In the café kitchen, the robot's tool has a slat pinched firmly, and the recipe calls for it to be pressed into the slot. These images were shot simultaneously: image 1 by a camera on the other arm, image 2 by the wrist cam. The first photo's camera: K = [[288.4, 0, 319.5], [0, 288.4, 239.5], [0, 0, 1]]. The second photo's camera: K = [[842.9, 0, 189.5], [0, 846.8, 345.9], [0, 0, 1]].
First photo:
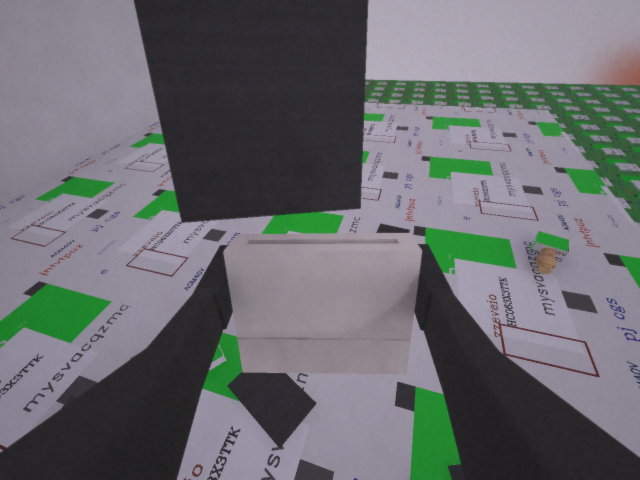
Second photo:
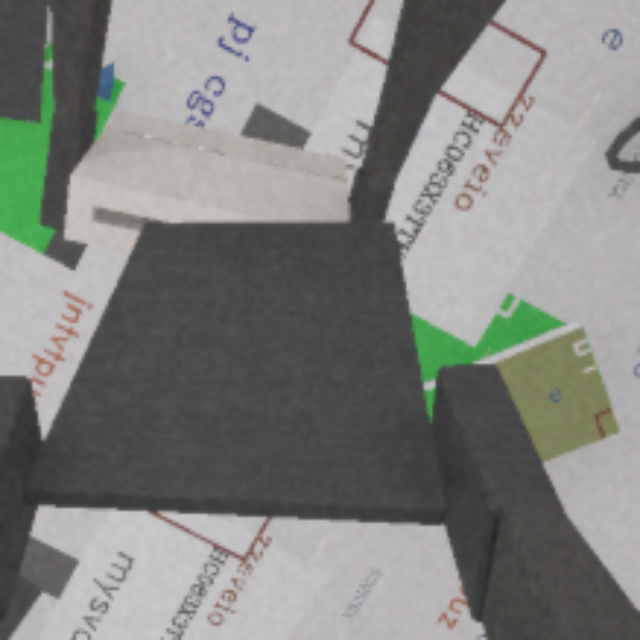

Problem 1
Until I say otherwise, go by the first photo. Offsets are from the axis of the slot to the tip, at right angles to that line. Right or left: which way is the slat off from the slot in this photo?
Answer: It's off to the left.
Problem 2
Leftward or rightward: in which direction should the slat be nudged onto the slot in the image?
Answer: Rightward
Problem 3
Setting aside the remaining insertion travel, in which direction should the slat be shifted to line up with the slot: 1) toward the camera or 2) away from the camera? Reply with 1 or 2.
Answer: 2
